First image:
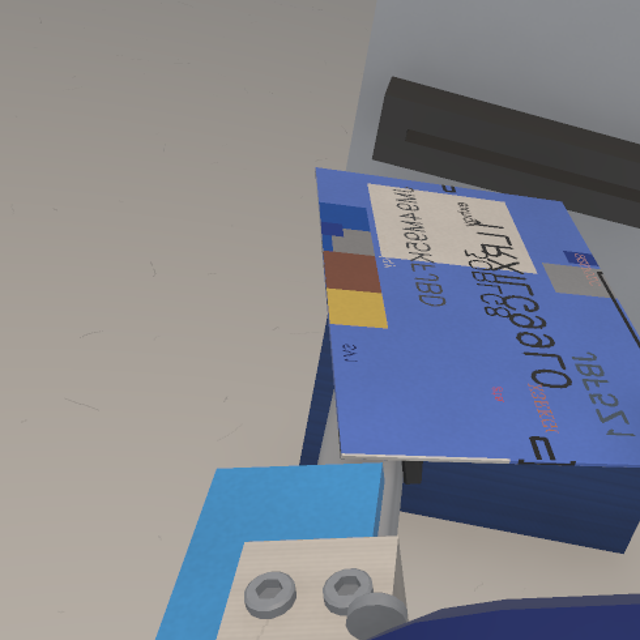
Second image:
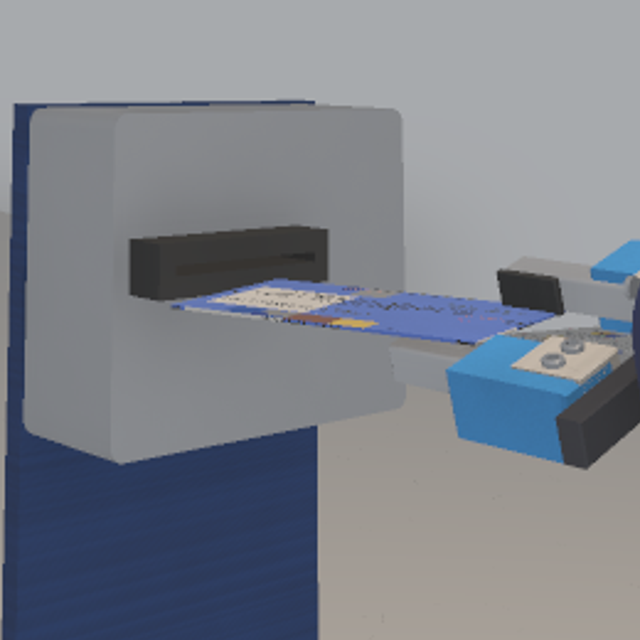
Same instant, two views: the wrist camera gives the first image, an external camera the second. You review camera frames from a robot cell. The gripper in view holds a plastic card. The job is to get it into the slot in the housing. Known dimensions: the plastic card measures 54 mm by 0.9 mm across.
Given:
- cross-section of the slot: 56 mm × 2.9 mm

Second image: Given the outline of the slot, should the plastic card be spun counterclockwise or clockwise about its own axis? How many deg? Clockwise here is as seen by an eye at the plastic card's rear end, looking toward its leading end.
clockwise, 1°

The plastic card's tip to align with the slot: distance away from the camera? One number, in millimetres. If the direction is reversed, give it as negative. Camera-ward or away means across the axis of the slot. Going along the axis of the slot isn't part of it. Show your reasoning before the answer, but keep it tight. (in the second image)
The second image: leading end at (226, 292), slot at (248, 263)
The first image: leading end at (444, 186), slot at (529, 167)
Let g be the gap along the axis, d the offset away from the second image's camera, and s the offset downward in the second image
s ≈ 8.8 mm
In the second image it looks -4.8 mm out along the axis: 0.71 g + 0.7 d - 0.01 s = -4.8
In the first image it looks -18.4 mm across the axis (right is positive): 0.87 d - 0.49 s = -18.4
Solving: g = 9.3 mm, d = -16.2 mm
Final answer: +16.2

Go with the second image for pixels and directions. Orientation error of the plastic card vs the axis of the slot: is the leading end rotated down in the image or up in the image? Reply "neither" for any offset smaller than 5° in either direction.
neither

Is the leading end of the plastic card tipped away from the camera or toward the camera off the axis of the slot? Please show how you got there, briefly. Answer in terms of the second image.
If it were straight, the plastic card would be seen about 45° from end-on
It's seen about 57° from end-on
Its rear end leans 57 - 45 = 12° away from the camera, so its leading end points toward the camera
Final answer: toward

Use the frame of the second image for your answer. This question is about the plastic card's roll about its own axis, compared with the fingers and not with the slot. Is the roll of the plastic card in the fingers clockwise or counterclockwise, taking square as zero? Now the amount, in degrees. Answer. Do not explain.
clockwise, 15°
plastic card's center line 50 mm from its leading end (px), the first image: (489, 316)
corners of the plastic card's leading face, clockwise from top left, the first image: (322, 167), (555, 200), (554, 204), (321, 171)
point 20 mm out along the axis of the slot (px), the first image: (530, 205)
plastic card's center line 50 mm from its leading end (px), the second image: (390, 311)
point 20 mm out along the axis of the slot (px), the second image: (298, 272)
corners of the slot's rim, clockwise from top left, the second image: (176, 265), (314, 252), (314, 261), (176, 276)
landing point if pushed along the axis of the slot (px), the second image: (203, 288)
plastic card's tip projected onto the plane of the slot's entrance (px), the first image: (447, 169)

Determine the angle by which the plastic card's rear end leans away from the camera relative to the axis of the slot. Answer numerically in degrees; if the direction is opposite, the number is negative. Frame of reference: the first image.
+1

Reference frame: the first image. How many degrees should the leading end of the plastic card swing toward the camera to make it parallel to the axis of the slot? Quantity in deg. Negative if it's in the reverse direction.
-1
